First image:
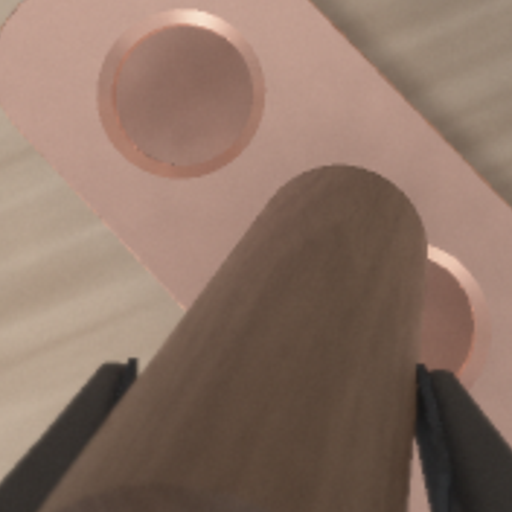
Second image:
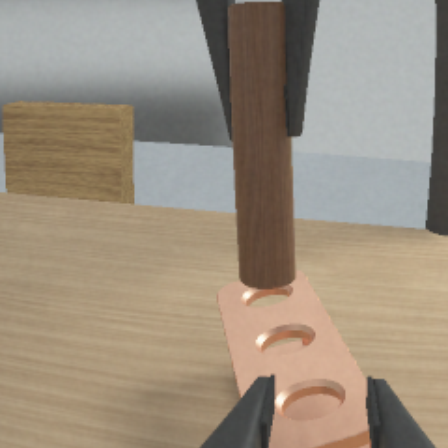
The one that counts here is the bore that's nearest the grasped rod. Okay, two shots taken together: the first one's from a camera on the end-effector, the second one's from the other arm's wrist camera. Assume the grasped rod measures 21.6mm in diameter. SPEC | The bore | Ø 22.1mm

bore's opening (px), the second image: [285, 339]
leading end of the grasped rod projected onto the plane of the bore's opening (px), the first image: [340, 235]
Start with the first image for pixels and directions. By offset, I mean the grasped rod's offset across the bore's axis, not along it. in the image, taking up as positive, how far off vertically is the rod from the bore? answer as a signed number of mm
+14 mm
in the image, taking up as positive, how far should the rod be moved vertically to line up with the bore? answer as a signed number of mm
-14 mm
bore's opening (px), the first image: [403, 329]
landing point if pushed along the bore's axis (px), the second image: [286, 359]
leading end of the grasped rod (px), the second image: [267, 280]
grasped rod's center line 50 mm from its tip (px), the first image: [294, 373]
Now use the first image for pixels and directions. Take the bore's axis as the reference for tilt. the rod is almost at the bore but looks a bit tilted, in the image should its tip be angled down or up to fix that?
its tip should be angled down.
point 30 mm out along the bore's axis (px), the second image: [270, 276]
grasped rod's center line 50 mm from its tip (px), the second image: [262, 150]
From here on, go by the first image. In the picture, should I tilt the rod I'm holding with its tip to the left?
Yes
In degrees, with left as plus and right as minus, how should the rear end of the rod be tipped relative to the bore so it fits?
-5°
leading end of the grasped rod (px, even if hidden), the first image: [341, 248]
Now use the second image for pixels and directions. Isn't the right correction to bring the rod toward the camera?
No
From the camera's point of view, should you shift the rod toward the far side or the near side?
The far side
